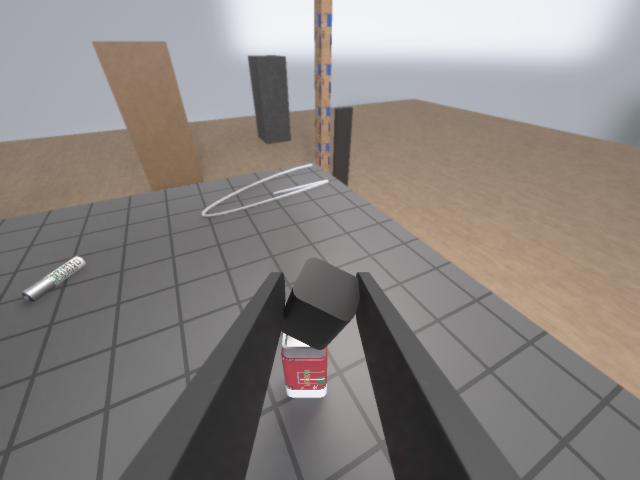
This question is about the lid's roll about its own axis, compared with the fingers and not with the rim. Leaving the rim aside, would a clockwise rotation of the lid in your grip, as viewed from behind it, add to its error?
Yes
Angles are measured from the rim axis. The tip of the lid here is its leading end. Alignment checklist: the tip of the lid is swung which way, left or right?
left
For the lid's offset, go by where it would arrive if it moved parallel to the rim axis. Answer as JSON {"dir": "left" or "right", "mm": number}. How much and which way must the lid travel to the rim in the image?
{"dir": "left", "mm": 2.0}
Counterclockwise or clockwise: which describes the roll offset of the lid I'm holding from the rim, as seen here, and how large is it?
Clockwise, 19°.
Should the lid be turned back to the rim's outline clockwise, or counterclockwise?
counterclockwise
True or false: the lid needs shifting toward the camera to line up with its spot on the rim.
False
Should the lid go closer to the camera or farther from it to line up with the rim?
Farther
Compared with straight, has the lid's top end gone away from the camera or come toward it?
Toward
